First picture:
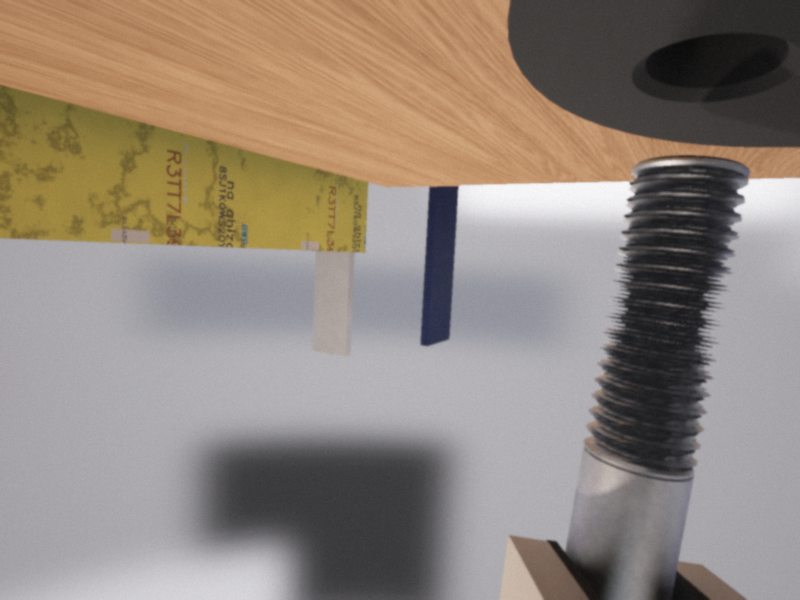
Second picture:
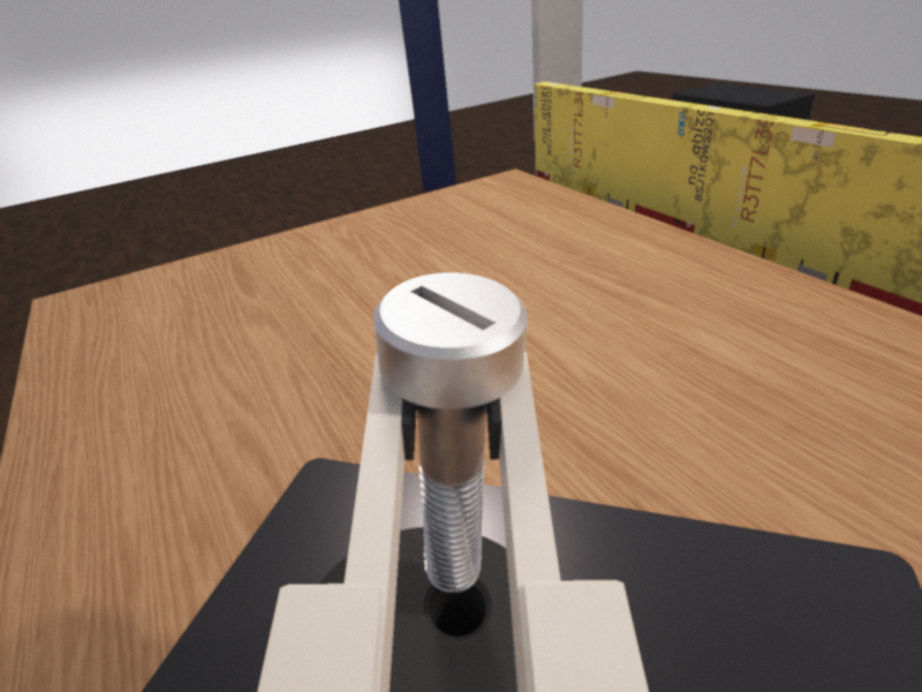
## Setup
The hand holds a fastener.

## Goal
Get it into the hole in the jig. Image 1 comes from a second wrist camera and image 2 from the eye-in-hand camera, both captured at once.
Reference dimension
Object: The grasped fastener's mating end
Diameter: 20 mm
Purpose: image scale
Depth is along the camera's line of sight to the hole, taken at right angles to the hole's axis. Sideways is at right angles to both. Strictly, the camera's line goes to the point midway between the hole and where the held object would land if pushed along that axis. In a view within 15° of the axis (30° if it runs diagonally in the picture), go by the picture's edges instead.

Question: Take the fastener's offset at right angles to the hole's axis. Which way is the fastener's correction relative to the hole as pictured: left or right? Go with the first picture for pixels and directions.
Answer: Right

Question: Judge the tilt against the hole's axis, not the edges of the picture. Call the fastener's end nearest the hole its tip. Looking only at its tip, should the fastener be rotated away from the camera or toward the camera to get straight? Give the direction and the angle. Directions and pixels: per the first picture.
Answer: Away from the camera, 2°

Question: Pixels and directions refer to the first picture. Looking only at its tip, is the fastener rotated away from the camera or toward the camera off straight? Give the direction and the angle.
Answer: Toward the camera, 2°

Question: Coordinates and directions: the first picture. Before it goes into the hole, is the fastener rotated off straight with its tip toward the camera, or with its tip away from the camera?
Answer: It's rotated with its tip toward the camera.

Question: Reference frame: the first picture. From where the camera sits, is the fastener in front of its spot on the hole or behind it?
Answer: behind
